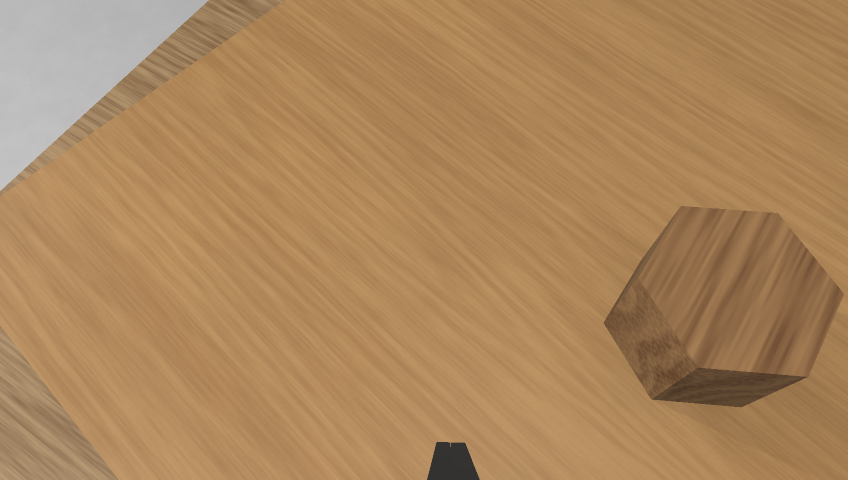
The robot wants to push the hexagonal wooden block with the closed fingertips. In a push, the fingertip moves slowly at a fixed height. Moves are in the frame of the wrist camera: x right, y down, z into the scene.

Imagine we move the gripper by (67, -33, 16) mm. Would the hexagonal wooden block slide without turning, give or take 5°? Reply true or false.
true
